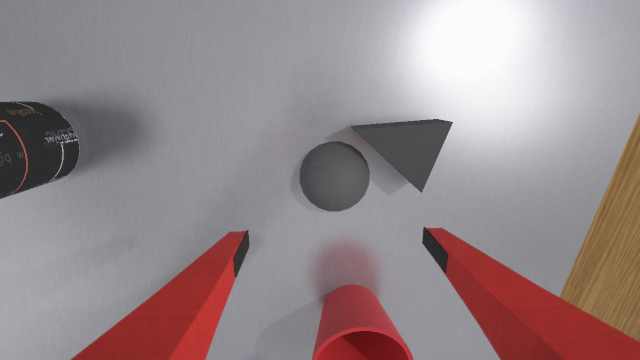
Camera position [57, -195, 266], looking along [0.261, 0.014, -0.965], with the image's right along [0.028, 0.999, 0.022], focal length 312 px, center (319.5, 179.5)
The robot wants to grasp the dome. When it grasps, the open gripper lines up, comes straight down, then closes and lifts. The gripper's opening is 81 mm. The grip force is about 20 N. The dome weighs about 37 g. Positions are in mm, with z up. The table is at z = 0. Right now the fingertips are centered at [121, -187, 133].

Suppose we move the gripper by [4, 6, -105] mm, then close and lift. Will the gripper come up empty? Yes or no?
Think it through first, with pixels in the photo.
Open fingertips: [282, 183] and [384, 182]
Their height above the table: 28 mm
Way in: clear.
The fingers overlap it by 3 mm from their tips.
They meet a corner or a slope.
That's too steep for friction to hold.
Answer: Yes
